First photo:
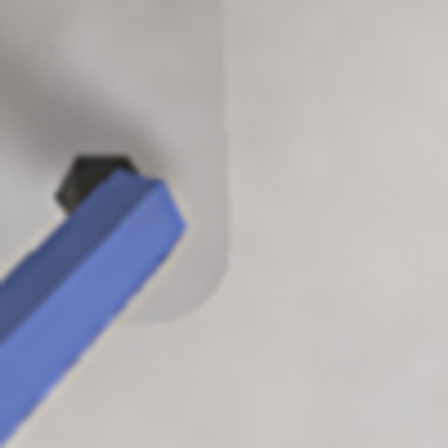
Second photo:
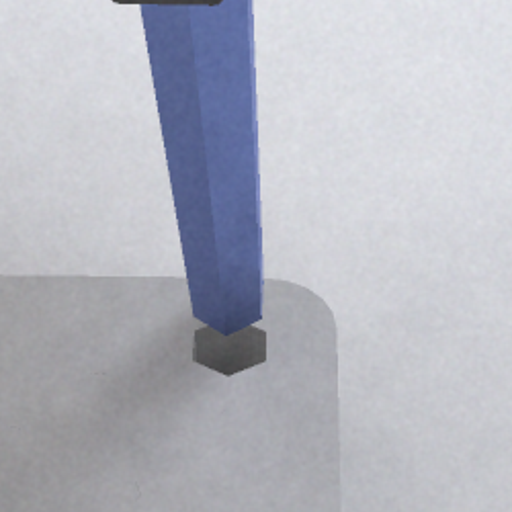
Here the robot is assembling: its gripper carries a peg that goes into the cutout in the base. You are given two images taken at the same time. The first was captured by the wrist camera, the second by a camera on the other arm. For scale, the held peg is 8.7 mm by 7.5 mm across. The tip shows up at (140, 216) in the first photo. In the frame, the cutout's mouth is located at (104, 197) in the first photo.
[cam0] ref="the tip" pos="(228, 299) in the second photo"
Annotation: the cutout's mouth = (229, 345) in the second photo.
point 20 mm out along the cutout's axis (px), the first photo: (114, 299)
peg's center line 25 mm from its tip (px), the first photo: (24, 337)
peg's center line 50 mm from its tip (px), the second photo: (201, 39)
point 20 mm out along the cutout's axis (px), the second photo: (225, 204)
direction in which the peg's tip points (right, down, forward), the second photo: [0.01, 0.34, 0.94]
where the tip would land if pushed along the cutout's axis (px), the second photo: (229, 326)
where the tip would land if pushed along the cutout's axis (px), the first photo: (137, 197)
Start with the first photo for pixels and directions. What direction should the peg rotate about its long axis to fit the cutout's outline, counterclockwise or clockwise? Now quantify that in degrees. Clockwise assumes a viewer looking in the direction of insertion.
counterclockwise, 2 degrees
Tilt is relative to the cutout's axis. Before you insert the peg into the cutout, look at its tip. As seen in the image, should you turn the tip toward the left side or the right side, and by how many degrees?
The left side, 24 degrees
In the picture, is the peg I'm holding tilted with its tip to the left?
No
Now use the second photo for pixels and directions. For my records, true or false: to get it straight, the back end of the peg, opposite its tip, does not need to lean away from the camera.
False
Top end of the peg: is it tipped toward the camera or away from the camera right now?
toward
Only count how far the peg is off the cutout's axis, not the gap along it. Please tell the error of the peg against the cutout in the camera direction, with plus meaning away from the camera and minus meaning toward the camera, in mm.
+3.1 mm
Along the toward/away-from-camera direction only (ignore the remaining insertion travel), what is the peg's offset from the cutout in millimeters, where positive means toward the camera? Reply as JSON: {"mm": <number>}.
{"mm": -3.1}
